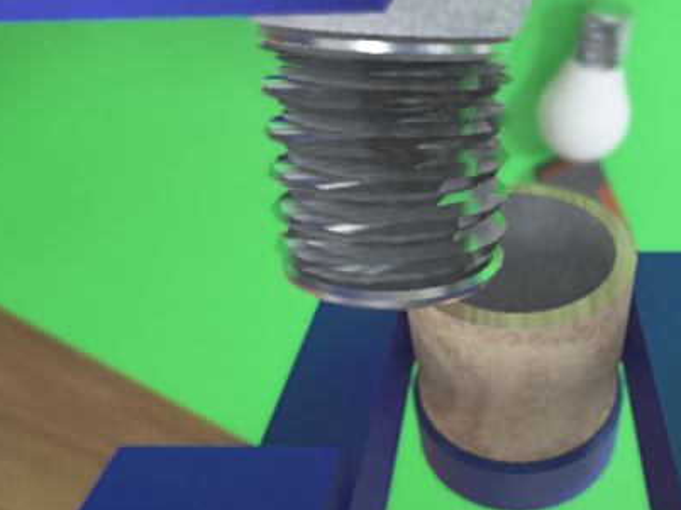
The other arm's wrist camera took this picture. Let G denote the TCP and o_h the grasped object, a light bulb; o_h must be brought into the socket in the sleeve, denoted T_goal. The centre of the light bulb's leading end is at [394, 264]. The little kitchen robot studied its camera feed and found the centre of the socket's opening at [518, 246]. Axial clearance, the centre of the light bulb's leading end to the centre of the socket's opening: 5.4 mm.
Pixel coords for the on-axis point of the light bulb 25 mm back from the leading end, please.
[389, 35]

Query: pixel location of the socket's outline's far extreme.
[508, 193]

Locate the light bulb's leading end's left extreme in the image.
[291, 262]

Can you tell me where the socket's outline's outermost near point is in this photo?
[530, 313]

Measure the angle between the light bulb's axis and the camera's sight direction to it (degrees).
67°

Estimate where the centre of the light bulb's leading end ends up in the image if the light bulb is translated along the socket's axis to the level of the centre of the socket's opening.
[400, 298]

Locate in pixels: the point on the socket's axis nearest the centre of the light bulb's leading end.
[518, 213]

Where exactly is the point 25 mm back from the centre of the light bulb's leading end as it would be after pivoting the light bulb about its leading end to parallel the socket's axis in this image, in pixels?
[359, 51]

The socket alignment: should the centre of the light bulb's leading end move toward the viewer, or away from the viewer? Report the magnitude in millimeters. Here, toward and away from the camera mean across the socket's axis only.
Away, 9 mm

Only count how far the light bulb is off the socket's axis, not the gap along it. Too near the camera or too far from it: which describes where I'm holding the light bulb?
Too near the camera.

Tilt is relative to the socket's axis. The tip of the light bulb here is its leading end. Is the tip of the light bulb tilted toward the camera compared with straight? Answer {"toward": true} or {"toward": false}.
{"toward": true}

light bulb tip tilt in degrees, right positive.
-5

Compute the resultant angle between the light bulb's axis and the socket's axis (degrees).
16°
